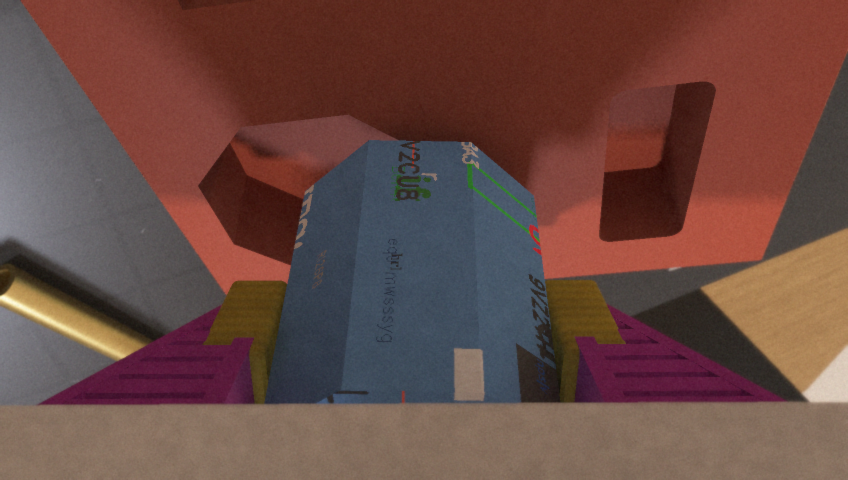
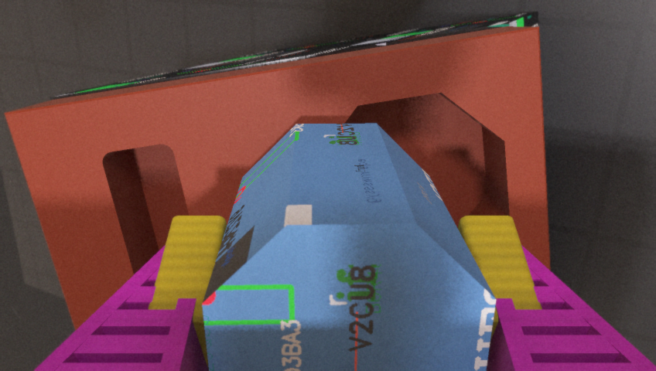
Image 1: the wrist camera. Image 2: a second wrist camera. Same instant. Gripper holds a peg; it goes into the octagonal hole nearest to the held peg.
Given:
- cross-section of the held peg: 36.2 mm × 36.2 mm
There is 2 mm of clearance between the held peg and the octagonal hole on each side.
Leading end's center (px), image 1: (419, 226)
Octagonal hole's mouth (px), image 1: (328, 205)
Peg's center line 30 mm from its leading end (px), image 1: (414, 384)
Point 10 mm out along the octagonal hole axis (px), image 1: (323, 252)
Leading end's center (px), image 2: (335, 211)
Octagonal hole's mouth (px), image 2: (410, 194)
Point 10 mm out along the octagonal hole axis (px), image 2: (418, 210)
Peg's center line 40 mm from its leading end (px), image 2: (348, 341)
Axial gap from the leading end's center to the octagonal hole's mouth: 5.9 mm
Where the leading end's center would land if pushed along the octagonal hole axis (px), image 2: (335, 202)
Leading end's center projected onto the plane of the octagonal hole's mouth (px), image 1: (419, 198)

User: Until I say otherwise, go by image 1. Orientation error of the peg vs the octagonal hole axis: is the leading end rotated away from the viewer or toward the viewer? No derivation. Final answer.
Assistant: Away

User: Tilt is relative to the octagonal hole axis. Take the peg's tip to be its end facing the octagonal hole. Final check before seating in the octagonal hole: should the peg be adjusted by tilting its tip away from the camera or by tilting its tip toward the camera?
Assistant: It should be adjusted by tilting its tip 6° toward the camera.

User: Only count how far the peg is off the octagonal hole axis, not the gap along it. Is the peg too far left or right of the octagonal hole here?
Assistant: right

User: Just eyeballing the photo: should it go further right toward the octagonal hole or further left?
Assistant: It should go further left.

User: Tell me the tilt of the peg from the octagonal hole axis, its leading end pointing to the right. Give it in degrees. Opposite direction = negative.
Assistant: 2

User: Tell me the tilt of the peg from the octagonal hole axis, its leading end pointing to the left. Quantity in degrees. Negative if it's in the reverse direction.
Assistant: -2

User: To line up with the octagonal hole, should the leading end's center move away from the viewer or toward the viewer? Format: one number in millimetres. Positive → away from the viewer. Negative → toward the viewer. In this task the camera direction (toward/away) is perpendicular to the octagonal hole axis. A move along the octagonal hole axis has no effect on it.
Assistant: 2.9

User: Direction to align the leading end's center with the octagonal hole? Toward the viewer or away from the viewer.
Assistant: Away
